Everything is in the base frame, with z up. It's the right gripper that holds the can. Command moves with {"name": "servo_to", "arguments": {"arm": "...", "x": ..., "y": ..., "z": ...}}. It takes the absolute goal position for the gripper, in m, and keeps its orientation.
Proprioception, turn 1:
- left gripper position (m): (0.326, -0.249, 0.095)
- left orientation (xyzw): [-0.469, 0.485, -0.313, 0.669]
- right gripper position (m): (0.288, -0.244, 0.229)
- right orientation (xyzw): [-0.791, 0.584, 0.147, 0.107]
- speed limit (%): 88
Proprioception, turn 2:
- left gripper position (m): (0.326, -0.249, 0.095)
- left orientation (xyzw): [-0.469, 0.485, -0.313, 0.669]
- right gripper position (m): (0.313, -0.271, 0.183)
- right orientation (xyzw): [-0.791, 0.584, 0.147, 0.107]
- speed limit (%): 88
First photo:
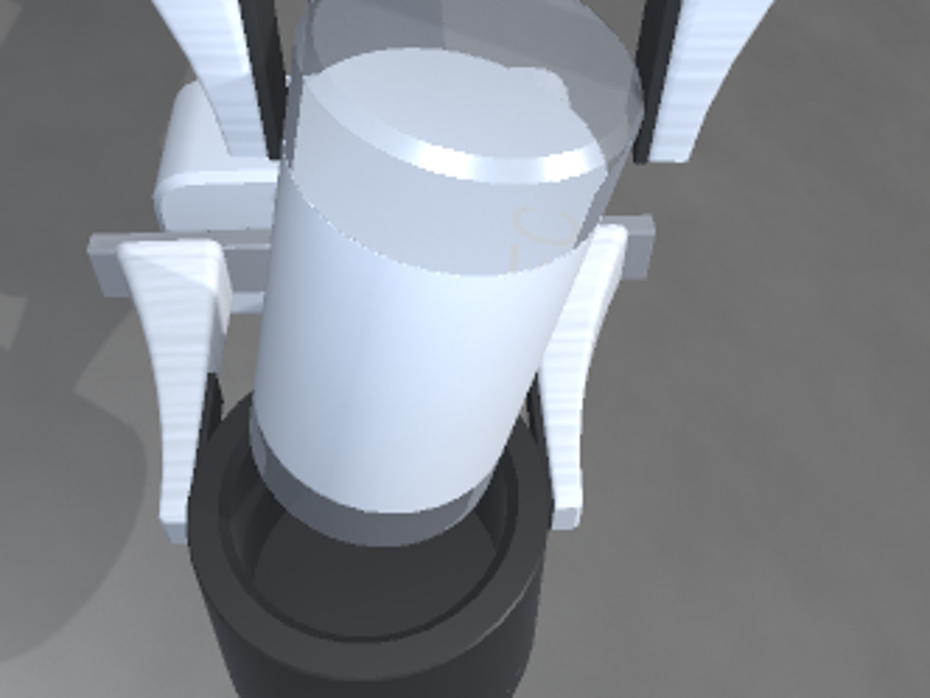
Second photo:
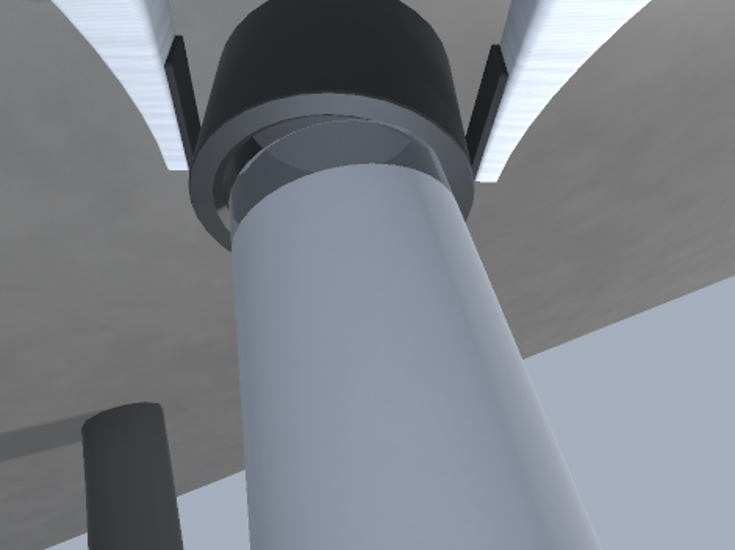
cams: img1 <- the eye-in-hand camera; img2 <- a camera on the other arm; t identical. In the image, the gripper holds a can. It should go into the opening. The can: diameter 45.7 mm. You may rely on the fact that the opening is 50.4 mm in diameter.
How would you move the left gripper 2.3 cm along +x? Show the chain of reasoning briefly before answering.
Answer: Now at (0.326, -0.249, 0.095)
Move by (0.023, 0.000, 0.000)
x: 0.326 + 0.023 = 0.349
y: -0.249 + 0.000 = -0.249
z: 0.095 + 0.000 = 0.095
=> {"name": "servo_to", "arguments": {"arm": "left", "x": 0.349, "y": -0.249, "z": 0.095}}
